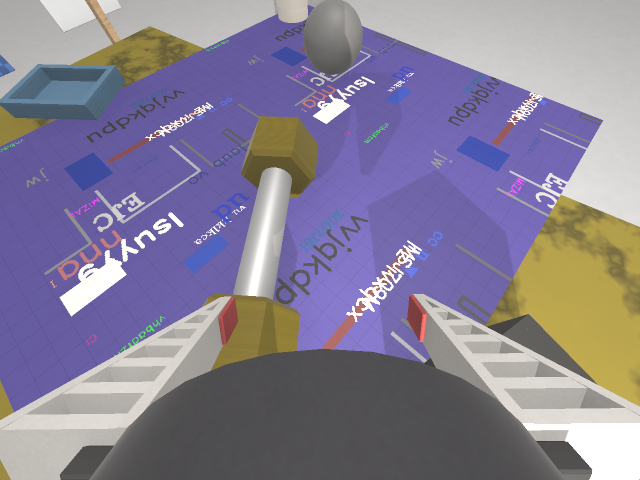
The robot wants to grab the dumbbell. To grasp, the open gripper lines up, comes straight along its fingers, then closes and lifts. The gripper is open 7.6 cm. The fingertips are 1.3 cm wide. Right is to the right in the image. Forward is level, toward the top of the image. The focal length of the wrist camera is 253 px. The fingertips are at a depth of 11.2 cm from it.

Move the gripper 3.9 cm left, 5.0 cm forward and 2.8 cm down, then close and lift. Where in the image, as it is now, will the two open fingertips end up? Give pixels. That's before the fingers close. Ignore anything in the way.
(201, 240) and (320, 238)

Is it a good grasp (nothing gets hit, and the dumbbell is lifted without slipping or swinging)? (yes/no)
no
